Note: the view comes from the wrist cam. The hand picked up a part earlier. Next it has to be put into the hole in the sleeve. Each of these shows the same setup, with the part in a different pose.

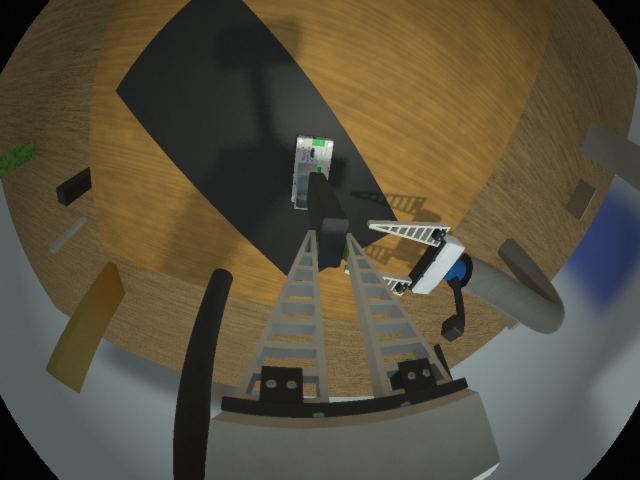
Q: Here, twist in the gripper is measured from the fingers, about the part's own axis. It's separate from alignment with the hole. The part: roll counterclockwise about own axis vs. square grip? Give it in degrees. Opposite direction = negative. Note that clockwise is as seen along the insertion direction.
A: 0
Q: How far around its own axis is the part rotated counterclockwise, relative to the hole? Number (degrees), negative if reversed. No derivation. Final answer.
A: 0
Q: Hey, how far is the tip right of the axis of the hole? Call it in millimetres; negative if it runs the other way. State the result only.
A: 12.7
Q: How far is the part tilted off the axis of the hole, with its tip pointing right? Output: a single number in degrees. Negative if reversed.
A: -3
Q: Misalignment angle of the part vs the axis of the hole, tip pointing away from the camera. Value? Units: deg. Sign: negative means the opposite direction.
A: 5
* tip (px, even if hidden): (315, 188)
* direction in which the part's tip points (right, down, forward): [-0.11, -0.49, 0.87]

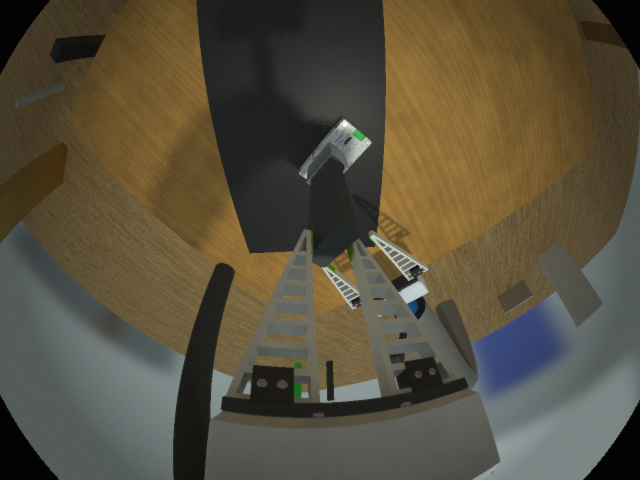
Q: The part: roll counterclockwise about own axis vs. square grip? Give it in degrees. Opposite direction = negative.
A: -30
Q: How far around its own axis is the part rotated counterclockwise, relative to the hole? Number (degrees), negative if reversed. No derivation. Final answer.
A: 0
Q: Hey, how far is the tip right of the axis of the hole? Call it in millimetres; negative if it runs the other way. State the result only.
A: -1.3
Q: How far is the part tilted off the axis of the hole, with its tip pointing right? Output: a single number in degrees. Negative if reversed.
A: 0
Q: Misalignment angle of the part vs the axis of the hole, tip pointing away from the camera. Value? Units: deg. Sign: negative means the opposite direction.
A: 0
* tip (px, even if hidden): (326, 173)
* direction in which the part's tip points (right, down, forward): [-0.01, -0.62, 0.78]

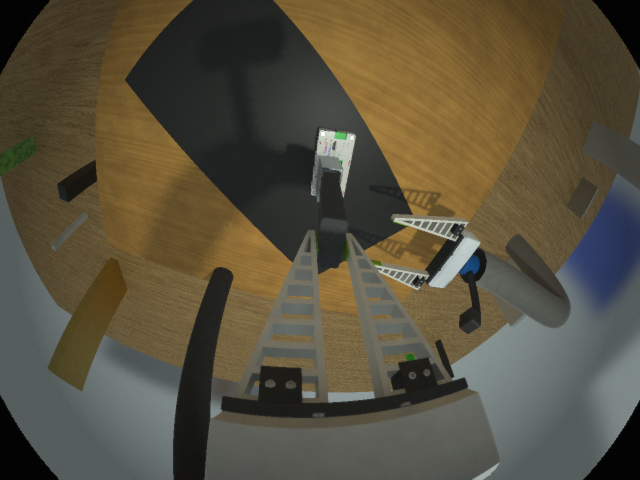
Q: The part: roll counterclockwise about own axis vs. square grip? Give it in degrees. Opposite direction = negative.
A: 0
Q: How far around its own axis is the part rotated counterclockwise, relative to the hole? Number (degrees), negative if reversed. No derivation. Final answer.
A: 0
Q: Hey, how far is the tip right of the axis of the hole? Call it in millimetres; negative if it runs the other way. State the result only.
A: -2.2
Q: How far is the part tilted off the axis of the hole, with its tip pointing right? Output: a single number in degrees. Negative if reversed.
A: 3
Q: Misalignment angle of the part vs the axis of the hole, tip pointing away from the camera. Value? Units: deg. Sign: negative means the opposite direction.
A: 8
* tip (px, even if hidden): (328, 188)
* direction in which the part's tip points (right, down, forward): [0.02, -0.49, 0.87]
